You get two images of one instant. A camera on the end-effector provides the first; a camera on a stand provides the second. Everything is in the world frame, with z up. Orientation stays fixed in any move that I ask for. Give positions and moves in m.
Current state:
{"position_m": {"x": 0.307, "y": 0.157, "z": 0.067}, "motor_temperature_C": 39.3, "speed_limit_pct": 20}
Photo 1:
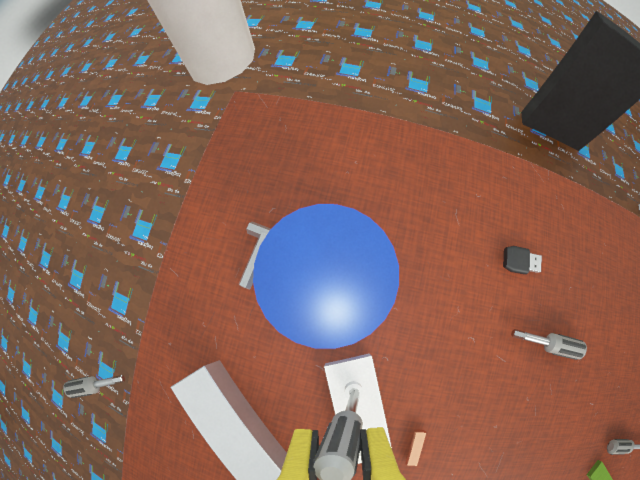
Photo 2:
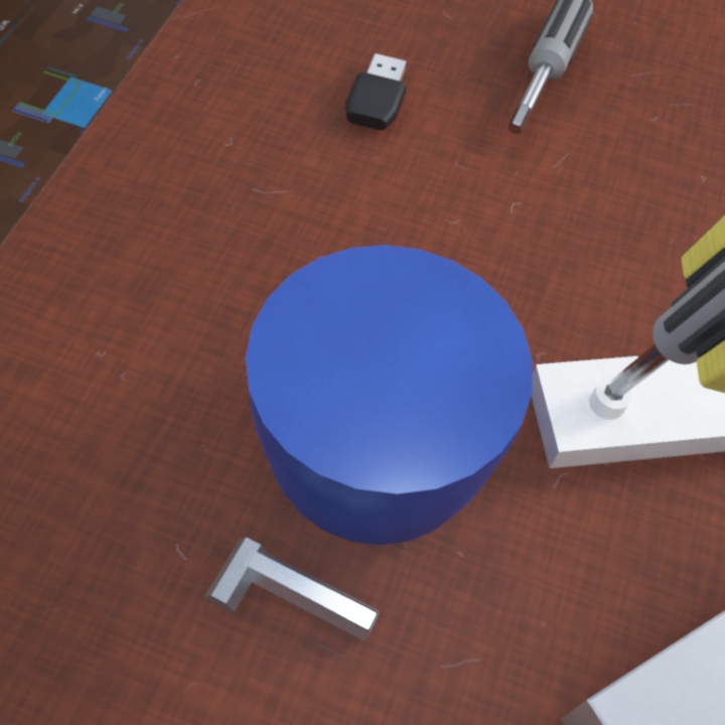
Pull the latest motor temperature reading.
39.3 C
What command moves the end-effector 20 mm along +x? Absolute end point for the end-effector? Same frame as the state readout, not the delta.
{"x": 0.327, "y": 0.157, "z": 0.067}
